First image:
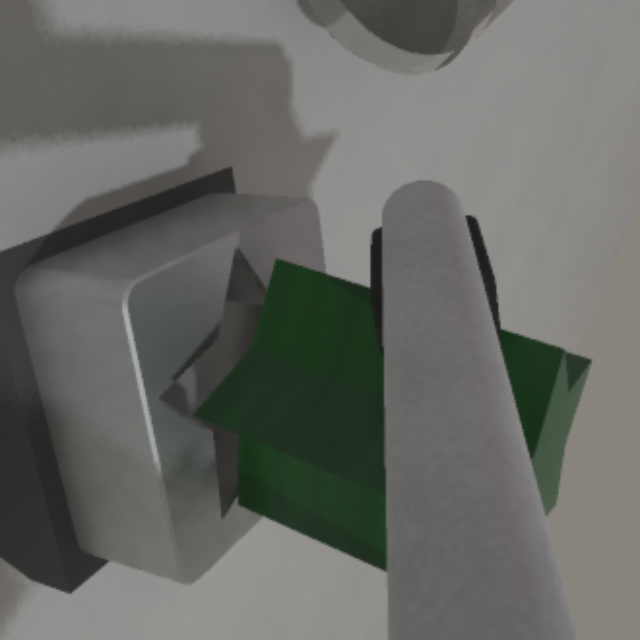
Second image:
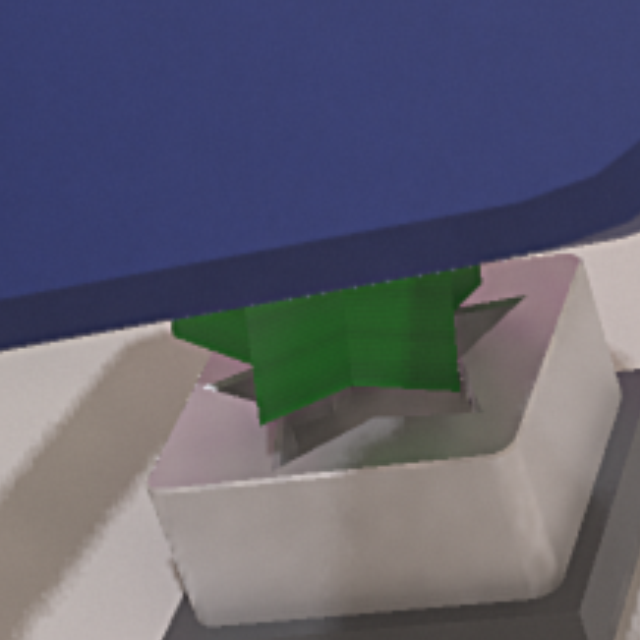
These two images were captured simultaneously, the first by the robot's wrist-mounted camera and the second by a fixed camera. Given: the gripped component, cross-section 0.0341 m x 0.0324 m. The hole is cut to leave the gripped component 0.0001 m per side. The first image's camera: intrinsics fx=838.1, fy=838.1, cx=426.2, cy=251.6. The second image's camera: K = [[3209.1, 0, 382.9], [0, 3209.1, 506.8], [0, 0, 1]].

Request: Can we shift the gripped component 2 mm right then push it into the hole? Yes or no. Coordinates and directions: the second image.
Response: No. Tilt the gripped component's tail end 11 degrees left and 5 degrees away from the camera, pivoting on its leading end. Roll it 6 degrees clockwise, as seen from its tail end. Then make that move, and push it straight in.
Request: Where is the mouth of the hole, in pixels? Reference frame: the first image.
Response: [257, 376]
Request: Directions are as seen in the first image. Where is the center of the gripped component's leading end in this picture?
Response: [280, 374]
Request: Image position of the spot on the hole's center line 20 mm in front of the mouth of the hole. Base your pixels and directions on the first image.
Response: [383, 398]
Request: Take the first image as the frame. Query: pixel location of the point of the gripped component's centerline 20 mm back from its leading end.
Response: [413, 424]
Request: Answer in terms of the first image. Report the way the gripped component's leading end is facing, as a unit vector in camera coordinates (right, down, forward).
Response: [-0.90, -0.26, 0.36]
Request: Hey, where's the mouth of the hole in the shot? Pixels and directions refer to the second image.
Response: [367, 368]
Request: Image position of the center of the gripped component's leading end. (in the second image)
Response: [336, 336]
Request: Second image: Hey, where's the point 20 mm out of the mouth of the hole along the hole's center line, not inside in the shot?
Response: [314, 209]
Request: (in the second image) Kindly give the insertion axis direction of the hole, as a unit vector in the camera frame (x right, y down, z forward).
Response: [0.28, 0.81, 0.52]
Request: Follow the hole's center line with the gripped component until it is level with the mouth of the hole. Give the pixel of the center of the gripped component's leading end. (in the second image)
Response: [350, 375]
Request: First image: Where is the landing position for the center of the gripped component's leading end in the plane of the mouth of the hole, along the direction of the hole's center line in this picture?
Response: [250, 369]
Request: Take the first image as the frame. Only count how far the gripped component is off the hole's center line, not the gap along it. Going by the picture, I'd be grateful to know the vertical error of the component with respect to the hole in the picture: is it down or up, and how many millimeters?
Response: Up, 1 mm
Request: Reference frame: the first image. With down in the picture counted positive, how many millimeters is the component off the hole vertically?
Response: -1 mm
